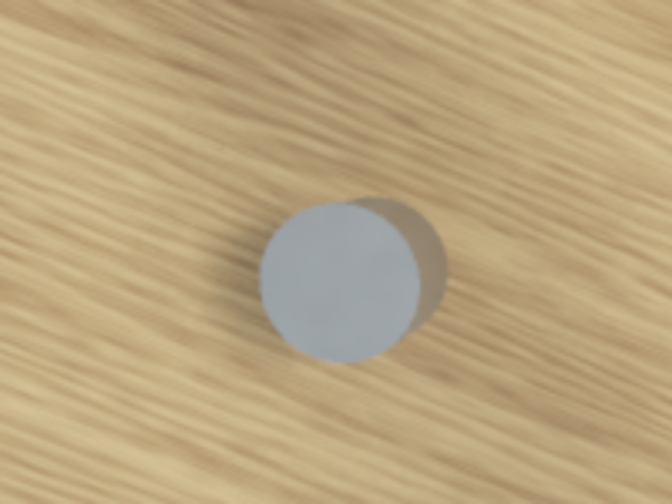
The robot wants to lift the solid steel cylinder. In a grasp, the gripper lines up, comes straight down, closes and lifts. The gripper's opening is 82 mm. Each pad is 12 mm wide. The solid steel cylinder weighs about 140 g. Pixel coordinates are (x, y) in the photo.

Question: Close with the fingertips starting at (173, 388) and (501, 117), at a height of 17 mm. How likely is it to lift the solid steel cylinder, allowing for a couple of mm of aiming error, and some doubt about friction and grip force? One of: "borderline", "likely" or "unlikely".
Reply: likely
